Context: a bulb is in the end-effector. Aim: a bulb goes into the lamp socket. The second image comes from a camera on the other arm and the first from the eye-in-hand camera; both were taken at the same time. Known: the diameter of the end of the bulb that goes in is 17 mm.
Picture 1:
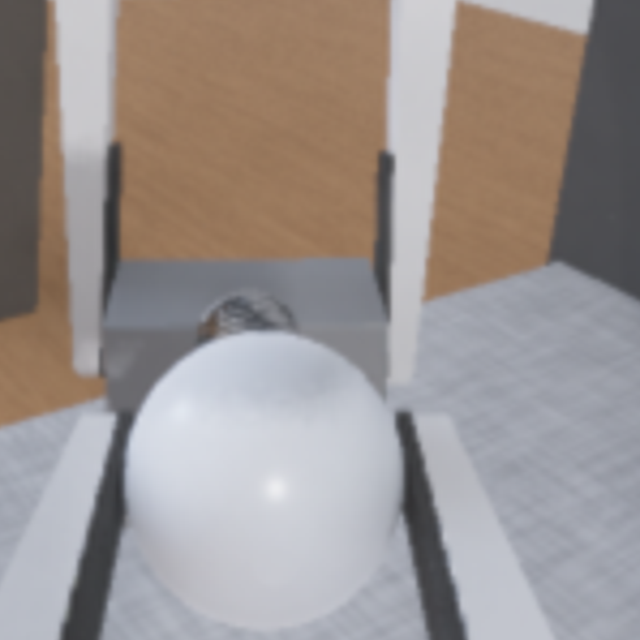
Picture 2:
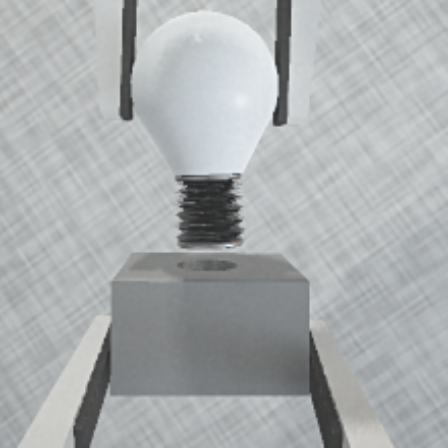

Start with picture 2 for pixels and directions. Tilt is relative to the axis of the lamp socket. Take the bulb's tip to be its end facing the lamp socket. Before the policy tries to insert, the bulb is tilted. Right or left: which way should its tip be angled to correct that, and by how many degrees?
Left, 2.7 degrees

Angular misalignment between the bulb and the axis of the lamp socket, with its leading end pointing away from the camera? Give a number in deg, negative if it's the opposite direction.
0.0

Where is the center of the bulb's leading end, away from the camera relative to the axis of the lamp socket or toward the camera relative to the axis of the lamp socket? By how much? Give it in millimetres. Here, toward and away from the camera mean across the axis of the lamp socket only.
toward, 21.1 mm

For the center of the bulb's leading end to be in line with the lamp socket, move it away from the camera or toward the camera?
away
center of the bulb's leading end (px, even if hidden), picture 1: x=247, y=335
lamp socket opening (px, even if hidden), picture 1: x=248, y=422
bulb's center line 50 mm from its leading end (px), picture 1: x=271, y=534
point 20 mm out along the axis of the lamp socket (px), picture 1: x=249, y=491
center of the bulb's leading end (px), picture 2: x=210, y=244
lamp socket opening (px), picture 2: x=207, y=265
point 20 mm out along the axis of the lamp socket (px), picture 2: x=208, y=194
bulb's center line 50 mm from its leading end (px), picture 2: x=202, y=38
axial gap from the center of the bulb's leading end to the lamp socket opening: 8.9 mm
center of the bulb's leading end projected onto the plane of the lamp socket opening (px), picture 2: x=210, y=281
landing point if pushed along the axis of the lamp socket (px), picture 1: x=246, y=311

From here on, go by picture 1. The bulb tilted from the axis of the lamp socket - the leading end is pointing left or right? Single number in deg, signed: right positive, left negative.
-2.7

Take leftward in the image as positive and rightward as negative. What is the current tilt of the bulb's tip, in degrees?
2.7°
